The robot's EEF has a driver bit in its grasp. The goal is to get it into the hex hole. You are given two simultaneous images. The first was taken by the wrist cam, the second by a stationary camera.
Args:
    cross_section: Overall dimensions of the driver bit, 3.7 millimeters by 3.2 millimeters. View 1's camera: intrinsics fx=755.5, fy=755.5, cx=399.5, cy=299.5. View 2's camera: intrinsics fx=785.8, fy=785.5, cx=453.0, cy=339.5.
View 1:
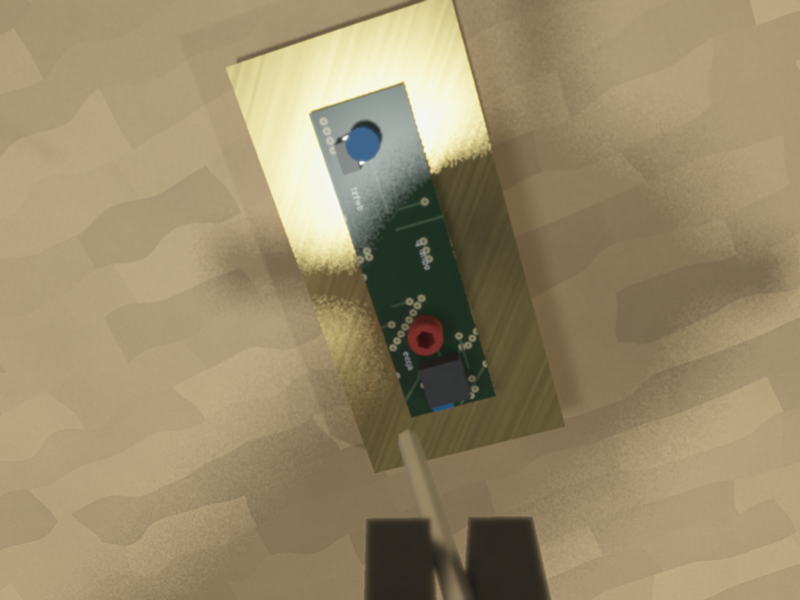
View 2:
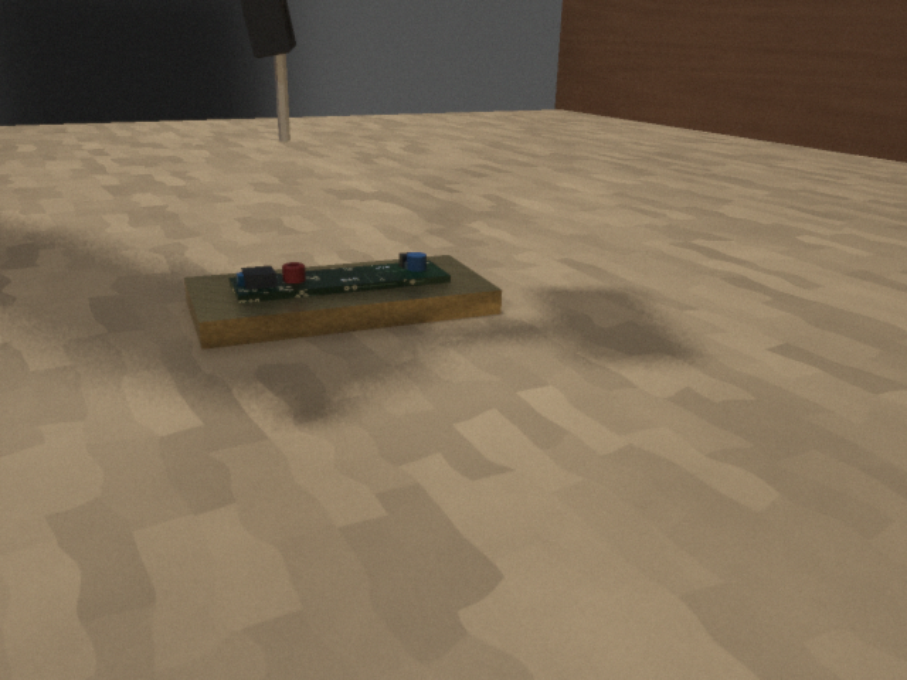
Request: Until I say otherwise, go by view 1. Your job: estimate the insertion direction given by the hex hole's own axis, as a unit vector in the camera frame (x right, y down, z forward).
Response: [0.04, -0.34, 0.94]
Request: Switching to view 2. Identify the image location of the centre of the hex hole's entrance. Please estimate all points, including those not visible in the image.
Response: (293,264)
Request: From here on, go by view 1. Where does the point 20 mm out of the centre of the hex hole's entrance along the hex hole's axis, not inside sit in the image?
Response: (424,379)
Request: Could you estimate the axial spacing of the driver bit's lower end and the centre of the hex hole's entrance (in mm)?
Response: 40.7
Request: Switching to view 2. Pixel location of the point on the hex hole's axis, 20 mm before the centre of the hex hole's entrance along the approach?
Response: (290,206)
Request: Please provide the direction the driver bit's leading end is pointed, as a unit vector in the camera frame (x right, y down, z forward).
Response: [-0.06, 0.85, 0.53]
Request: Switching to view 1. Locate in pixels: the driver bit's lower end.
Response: (407,438)
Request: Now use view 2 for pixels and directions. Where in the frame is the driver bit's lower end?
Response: (284,141)
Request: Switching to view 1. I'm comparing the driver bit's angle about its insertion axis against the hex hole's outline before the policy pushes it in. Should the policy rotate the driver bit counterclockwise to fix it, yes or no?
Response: Yes.
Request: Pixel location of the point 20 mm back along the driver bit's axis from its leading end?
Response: (429,505)
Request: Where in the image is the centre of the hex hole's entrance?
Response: (425,340)
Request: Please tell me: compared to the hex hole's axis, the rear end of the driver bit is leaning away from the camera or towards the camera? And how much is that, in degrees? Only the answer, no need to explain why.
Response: 1.2 degrees towards
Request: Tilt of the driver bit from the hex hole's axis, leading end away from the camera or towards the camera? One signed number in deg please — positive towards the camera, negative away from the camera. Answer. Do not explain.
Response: -1.2
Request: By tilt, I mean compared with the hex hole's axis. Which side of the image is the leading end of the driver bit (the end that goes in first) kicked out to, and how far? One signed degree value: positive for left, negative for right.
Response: 10.7°
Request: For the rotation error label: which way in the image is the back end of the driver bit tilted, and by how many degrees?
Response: Right, 10.7°
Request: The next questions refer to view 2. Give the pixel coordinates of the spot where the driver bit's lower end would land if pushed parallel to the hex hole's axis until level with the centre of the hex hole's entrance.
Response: (291,262)
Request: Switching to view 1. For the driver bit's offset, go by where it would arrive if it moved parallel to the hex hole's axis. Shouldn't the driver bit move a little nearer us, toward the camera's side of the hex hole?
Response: Yes
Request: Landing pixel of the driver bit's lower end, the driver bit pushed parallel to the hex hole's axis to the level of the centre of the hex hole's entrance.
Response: (413,344)
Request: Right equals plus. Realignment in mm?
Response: 2.6 mm
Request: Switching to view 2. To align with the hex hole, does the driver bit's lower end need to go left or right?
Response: Right
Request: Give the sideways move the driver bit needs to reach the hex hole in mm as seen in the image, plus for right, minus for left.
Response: +0.8 mm
